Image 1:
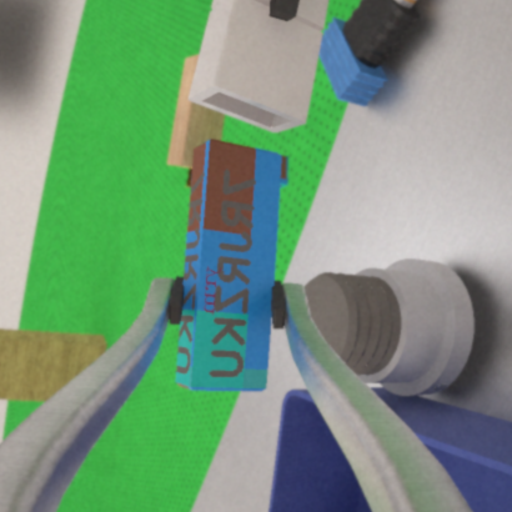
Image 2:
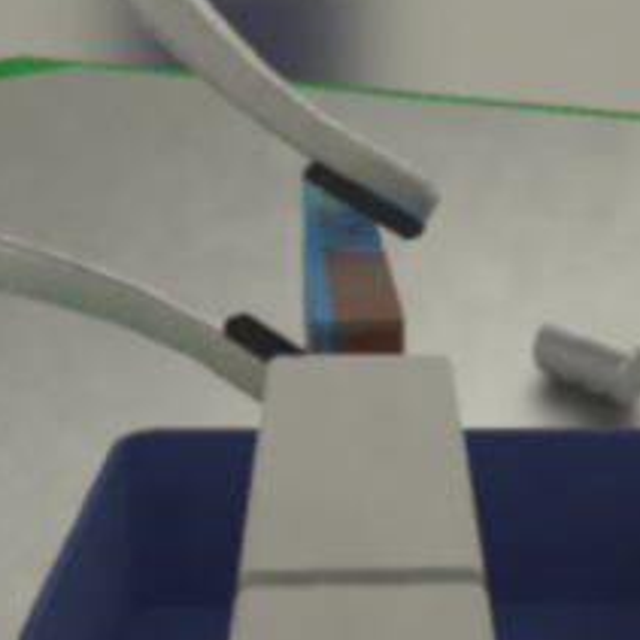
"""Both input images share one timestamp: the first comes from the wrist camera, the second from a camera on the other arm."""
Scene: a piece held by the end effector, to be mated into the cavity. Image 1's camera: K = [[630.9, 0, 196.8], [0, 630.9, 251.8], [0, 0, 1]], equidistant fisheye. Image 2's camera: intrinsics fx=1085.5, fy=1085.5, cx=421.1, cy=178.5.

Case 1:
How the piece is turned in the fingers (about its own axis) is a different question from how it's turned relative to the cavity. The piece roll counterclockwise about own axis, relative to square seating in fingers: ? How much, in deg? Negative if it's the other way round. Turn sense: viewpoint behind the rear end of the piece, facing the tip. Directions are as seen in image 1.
-27
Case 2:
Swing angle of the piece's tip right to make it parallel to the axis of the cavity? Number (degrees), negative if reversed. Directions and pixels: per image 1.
9
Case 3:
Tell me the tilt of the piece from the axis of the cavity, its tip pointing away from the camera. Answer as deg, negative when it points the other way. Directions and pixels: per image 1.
0
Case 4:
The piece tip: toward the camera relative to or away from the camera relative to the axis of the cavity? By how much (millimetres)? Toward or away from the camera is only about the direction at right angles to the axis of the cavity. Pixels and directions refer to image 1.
away, 0.1 mm
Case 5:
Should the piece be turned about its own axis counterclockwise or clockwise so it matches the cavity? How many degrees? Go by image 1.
0°
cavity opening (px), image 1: x=246, y=110
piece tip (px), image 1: x=238, y=148
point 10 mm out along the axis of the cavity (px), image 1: x=237, y=150
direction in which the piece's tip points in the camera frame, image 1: [0.08, -0.99, 0.11]
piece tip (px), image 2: x=359, y=417
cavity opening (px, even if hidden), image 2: x=359, y=483
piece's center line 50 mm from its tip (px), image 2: x=333, y=249
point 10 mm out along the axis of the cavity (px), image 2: x=358, y=415
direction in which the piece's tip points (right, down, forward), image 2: [0.13, 0.25, -0.96]
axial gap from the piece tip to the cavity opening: 9.7 mm
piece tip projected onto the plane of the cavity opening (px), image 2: x=359, y=483
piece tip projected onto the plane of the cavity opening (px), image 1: x=246, y=110
